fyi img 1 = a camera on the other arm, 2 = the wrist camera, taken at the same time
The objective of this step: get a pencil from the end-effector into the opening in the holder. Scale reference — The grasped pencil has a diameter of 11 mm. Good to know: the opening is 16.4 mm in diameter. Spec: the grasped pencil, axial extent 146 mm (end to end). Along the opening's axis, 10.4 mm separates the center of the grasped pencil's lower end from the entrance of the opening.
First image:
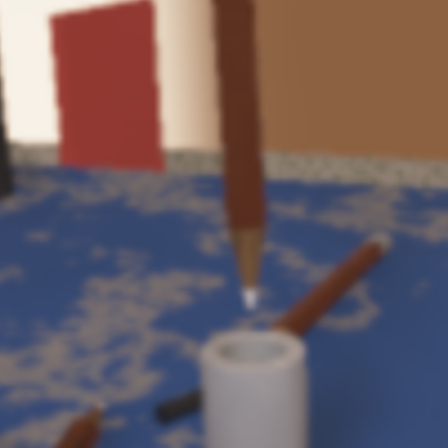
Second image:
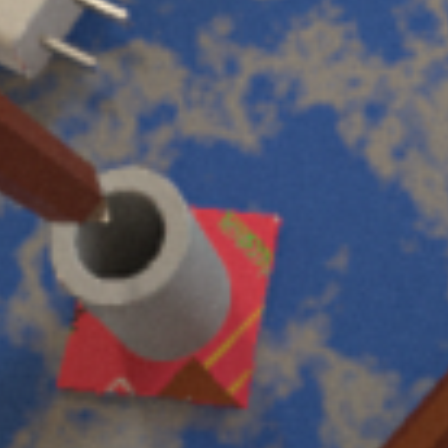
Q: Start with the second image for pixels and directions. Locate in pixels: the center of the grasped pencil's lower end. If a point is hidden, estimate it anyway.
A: (106, 218)
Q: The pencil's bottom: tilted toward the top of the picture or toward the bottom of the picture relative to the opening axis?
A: up
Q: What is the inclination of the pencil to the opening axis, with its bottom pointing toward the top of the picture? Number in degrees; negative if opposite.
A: +5
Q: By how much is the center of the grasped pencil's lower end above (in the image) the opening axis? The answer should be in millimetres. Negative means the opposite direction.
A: +0.1
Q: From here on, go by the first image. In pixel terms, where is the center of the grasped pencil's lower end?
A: (251, 309)
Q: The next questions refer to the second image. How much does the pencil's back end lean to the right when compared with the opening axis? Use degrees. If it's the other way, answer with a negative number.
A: -2
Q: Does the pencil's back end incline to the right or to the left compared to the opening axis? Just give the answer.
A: left
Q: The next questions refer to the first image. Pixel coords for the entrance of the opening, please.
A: (253, 349)
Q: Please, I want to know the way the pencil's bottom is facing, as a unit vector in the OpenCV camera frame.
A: [0.06, 0.98, 0.18]
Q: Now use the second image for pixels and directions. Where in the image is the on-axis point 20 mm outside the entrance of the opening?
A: (93, 202)
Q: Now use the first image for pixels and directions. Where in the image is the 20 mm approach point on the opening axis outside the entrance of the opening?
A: (250, 271)
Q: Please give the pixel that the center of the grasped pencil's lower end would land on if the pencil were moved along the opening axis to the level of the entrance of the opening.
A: (253, 349)
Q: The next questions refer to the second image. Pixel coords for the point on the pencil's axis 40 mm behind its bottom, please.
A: (33, 167)
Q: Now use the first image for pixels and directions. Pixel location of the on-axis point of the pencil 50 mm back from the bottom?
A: (239, 102)
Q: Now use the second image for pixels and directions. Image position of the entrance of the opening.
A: (119, 235)
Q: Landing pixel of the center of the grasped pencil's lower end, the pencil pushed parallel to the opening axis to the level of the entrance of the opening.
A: (119, 234)
